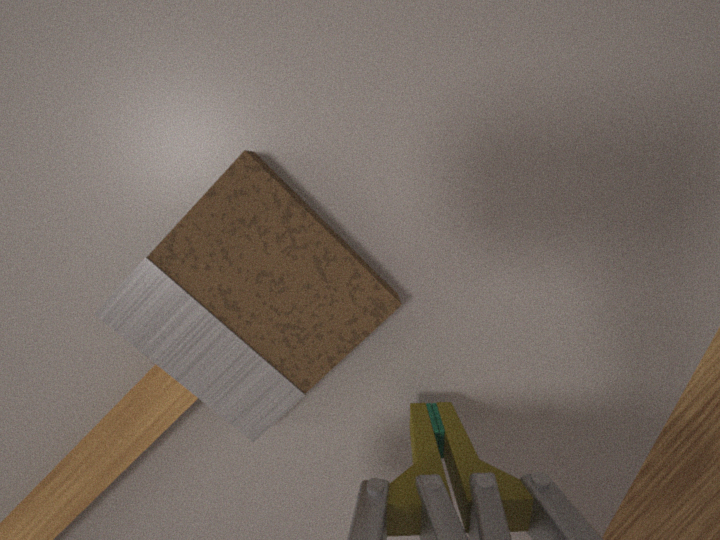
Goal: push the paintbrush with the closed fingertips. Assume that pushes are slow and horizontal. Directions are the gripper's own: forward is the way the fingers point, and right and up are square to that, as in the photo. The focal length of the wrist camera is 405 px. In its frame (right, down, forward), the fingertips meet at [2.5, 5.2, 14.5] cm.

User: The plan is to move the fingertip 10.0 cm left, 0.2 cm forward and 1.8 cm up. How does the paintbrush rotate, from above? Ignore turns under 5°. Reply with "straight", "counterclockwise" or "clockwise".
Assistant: clockwise

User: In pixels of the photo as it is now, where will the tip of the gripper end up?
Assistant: [140, 377]

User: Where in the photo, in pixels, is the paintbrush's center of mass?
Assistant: [195, 360]
